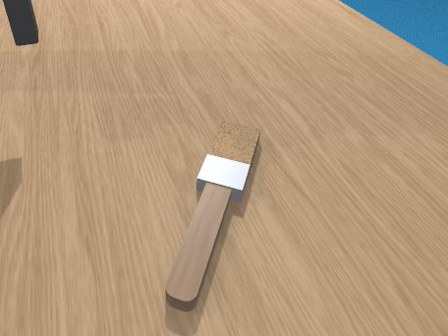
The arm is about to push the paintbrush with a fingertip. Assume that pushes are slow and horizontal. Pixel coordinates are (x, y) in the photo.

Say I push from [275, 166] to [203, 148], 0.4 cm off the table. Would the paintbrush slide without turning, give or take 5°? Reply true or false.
false
